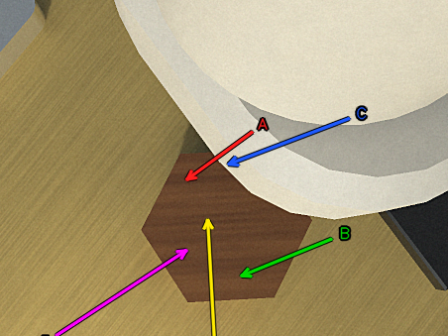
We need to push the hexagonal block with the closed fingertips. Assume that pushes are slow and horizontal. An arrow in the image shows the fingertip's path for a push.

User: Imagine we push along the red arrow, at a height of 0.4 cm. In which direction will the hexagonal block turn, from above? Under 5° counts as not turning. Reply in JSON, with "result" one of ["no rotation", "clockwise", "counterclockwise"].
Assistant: {"result": "counterclockwise"}
